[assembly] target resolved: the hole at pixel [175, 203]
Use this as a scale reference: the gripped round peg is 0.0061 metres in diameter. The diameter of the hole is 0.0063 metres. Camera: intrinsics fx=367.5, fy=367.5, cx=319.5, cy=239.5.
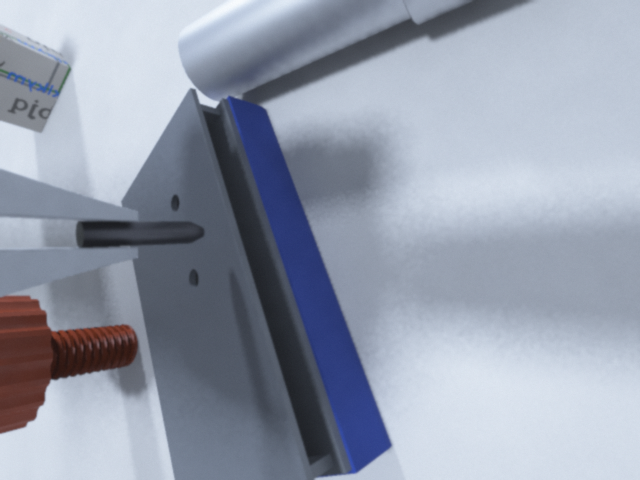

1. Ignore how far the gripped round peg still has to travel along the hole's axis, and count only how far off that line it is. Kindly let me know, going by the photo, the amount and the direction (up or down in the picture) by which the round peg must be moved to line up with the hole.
Up, 8.4 mm
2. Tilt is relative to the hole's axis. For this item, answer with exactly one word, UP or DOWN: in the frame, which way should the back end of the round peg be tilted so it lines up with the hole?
UP
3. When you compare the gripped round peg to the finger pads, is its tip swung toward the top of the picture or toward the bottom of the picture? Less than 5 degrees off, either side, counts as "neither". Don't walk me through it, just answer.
neither
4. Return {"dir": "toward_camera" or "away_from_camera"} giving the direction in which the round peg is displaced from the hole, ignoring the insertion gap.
{"dir": "toward_camera"}
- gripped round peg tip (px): [202, 232]
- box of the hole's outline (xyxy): [171, 194, 179, 212]
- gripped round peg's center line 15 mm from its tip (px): [146, 233]
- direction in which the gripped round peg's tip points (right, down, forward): [0.68, -0.03, 0.73]
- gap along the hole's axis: 6.1 mm
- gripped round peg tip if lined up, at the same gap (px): [157, 202]
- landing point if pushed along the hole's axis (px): [221, 232]
